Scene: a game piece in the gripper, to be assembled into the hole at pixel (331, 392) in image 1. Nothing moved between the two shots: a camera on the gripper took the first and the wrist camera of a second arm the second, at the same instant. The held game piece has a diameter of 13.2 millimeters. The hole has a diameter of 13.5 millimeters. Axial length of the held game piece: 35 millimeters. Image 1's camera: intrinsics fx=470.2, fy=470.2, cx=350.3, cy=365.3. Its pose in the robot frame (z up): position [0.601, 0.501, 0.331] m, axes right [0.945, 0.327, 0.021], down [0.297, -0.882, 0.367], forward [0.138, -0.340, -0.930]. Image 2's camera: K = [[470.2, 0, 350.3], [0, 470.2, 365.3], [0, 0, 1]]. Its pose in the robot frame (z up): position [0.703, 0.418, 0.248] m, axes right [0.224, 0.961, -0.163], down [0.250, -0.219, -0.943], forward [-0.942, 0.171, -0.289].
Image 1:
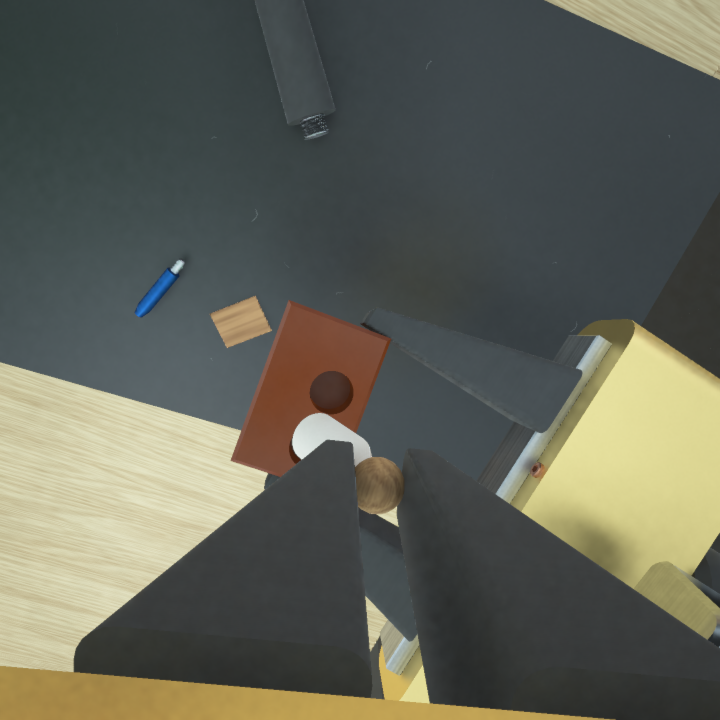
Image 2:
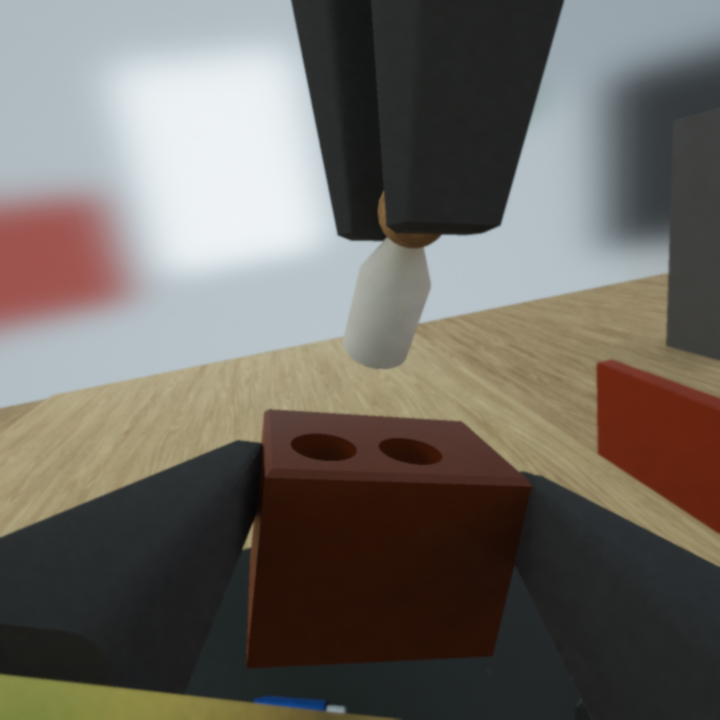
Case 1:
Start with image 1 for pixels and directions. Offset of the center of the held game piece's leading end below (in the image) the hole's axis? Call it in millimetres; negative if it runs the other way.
+8.5
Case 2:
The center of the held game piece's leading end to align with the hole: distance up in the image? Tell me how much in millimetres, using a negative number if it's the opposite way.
+8.5
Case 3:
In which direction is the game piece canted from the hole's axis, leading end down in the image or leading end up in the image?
Up
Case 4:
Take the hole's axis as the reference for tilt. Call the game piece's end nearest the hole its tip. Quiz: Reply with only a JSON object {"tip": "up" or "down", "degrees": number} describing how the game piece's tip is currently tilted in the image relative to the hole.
{"tip": "up", "degrees": 9}
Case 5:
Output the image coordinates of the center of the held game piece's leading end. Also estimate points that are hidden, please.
[314, 436]
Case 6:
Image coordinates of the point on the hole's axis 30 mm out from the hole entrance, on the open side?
[341, 410]
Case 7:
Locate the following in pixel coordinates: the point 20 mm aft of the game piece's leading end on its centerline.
[354, 467]
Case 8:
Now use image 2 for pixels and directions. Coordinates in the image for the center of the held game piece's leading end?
[374, 349]
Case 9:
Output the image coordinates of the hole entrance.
[410, 450]
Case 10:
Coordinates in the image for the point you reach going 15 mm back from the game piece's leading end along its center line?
[393, 284]
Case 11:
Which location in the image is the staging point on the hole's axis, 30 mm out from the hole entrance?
[434, 308]
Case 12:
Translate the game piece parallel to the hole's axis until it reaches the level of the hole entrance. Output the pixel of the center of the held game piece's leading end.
[360, 443]
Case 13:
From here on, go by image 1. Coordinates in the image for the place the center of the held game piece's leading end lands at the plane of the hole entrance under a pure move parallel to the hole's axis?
[311, 420]
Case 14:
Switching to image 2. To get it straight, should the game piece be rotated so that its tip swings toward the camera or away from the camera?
Toward the camera
